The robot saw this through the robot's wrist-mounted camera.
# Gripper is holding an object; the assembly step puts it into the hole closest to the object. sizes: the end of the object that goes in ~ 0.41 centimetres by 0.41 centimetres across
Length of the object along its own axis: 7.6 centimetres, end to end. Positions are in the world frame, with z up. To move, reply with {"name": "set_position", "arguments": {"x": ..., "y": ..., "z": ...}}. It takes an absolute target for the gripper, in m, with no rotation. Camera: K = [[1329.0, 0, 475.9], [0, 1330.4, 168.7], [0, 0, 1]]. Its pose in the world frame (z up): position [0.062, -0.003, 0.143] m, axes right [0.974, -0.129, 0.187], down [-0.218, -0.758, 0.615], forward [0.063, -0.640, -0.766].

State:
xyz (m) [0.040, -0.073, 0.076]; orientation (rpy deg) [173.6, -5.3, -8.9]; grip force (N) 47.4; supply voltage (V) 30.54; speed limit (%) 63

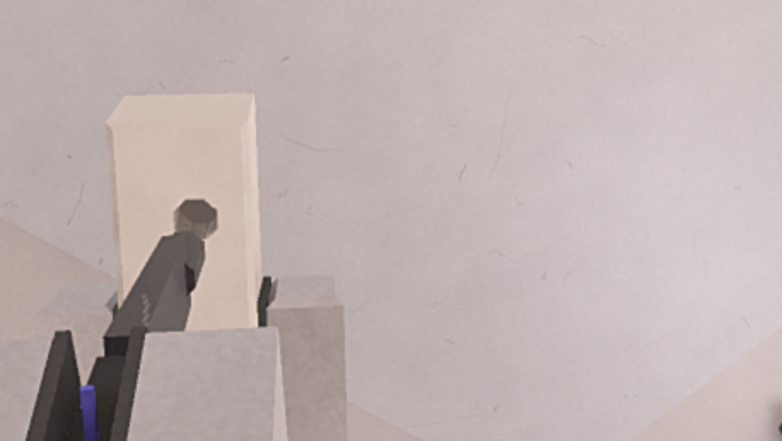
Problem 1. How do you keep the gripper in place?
{"name": "set_position", "arguments": {"x": 0.040, "y": -0.073, "z": 0.076}}
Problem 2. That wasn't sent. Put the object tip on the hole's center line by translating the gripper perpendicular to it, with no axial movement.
{"name": "set_position", "arguments": {"x": 0.040, "y": -0.073, "z": 0.076}}
